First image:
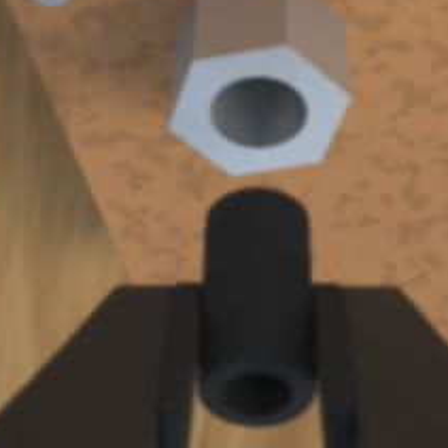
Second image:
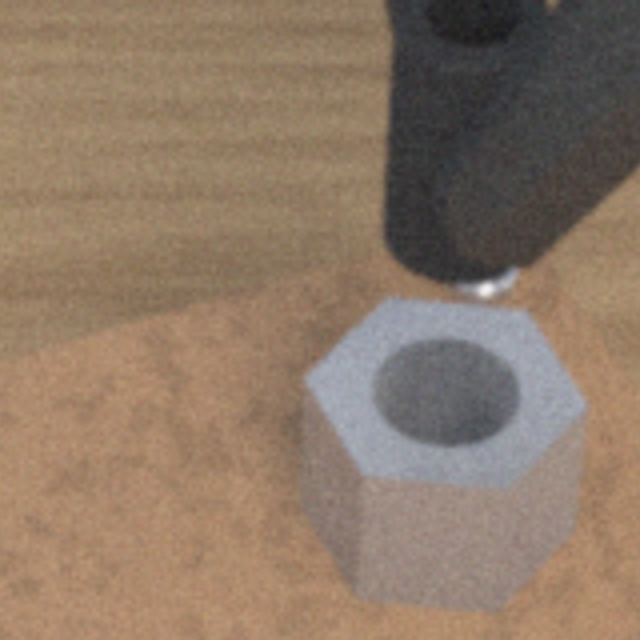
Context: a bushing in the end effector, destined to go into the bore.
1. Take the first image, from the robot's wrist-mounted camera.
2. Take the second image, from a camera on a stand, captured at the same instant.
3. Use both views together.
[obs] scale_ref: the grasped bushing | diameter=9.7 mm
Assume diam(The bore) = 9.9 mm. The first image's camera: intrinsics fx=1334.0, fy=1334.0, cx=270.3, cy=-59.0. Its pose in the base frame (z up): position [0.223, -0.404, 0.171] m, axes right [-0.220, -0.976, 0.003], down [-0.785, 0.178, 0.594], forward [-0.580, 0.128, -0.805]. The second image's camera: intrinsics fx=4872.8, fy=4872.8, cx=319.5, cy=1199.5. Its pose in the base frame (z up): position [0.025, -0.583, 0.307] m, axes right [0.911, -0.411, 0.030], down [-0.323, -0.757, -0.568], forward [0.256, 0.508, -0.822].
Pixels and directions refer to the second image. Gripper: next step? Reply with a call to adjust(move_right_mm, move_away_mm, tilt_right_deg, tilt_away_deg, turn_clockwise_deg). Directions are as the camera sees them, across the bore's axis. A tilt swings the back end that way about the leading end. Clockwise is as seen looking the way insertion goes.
adjust(0.0, -0.1, 0, 0, 0)
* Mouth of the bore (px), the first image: (258, 113)
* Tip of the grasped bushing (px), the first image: (257, 223)
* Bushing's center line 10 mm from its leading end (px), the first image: (257, 312)
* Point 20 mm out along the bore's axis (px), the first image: (257, 270)
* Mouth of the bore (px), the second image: (446, 392)
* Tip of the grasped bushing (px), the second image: (457, 231)
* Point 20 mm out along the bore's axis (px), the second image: (462, 167)
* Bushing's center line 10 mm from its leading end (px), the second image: (465, 113)
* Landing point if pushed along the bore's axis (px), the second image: (445, 391)
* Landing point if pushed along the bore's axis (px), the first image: (258, 113)
